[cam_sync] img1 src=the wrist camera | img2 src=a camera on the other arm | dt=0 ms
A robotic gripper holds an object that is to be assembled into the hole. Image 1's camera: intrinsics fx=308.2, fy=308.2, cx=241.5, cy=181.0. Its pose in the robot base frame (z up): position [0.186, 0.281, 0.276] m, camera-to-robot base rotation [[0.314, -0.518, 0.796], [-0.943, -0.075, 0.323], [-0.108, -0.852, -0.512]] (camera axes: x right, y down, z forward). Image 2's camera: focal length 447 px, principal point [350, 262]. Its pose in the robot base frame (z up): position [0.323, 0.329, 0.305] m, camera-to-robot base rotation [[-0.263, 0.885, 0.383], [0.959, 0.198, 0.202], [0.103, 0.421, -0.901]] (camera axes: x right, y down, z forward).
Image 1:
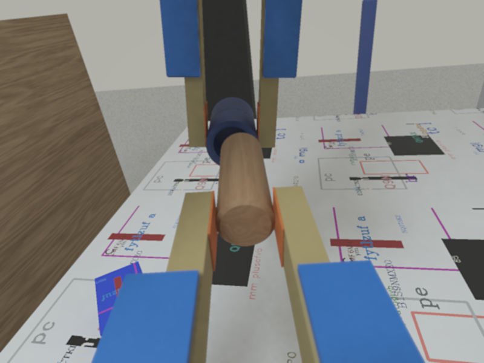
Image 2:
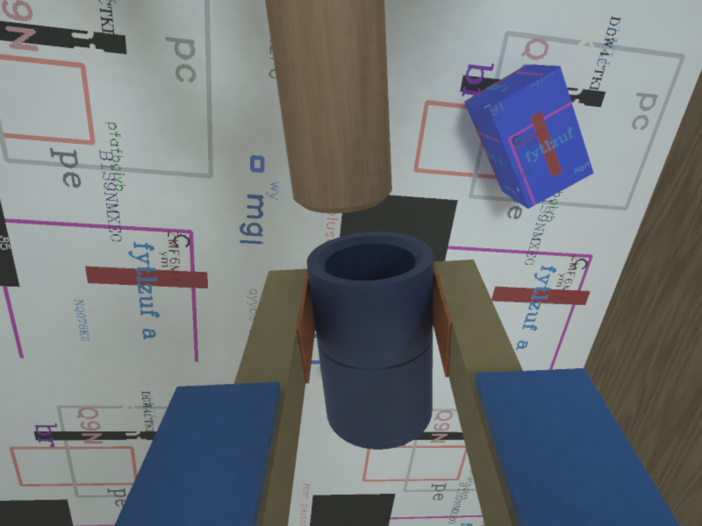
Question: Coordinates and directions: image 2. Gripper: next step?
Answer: Shift the object 6.1 mm to the right and 5.1 mm further from the camera. Then push it straight in.
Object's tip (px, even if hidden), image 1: [241, 150]
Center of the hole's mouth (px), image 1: [232, 145]
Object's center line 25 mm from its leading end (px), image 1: [242, 168]
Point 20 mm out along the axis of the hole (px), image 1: [232, 158]
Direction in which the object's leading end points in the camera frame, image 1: [-0.03, -0.50, 0.86]
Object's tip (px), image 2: [343, 198]
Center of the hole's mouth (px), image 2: [369, 255]
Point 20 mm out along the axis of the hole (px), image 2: [365, 189]
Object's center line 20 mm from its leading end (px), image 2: [336, 120]
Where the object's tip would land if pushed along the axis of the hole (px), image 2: [348, 264]
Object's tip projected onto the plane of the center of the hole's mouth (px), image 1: [240, 138]
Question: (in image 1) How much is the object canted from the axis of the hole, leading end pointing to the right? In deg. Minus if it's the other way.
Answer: 0
